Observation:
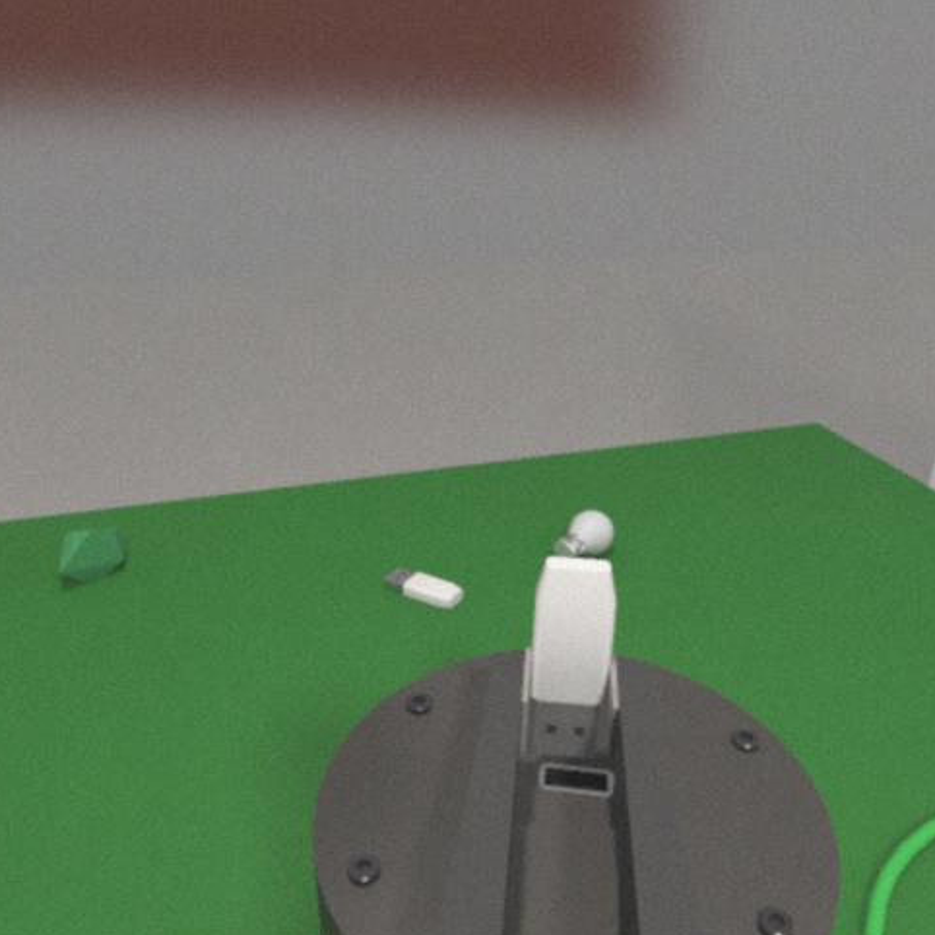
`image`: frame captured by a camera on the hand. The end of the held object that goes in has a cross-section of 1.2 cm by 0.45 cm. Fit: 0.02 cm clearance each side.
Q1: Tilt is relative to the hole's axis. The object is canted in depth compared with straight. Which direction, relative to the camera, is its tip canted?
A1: Toward the camera
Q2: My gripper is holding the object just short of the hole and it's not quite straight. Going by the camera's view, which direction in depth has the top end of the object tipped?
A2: Away from the camera
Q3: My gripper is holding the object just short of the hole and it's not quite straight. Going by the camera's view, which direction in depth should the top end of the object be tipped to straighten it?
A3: Toward the camera
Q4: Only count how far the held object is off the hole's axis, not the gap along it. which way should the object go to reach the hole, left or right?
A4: right
